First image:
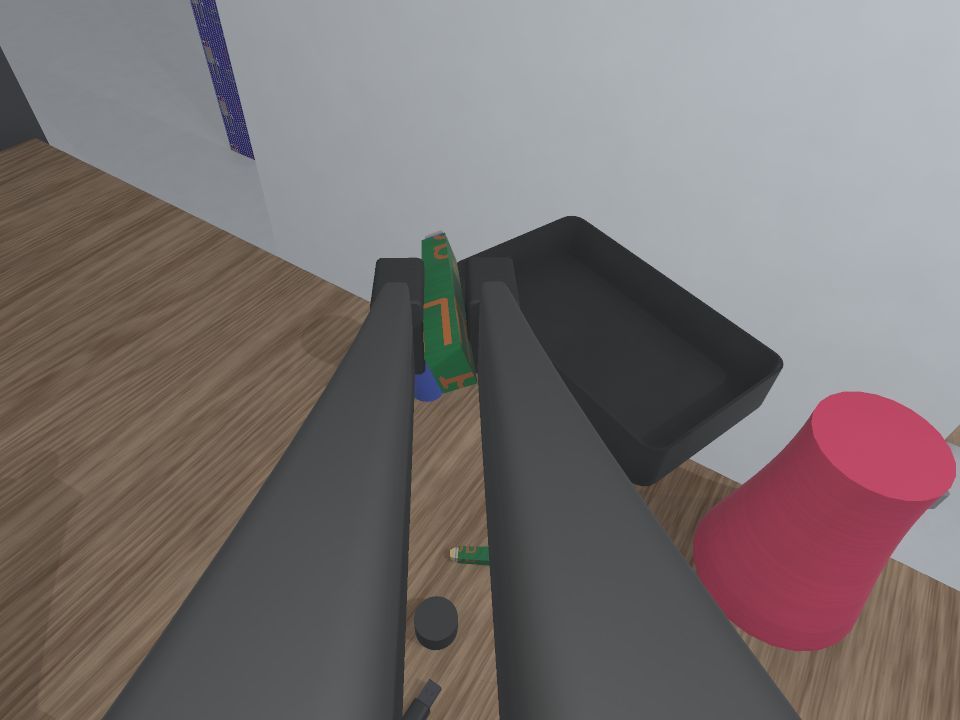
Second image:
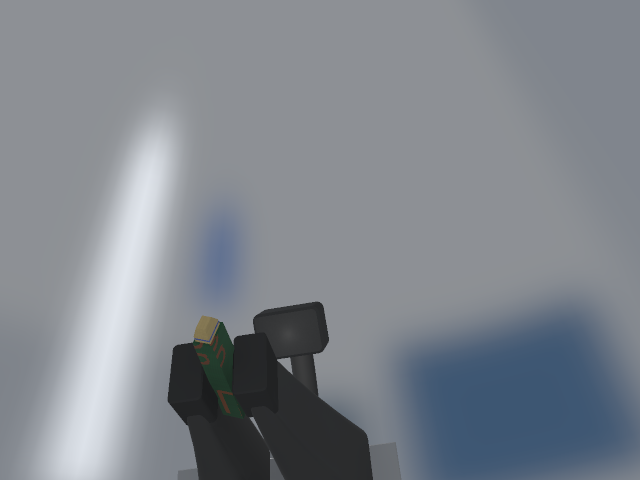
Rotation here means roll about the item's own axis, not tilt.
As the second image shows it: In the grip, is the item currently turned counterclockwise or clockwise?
Clockwise

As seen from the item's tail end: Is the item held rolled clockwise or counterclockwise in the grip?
Counterclockwise

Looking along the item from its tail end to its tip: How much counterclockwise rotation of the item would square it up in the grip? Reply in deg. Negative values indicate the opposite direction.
-19.2
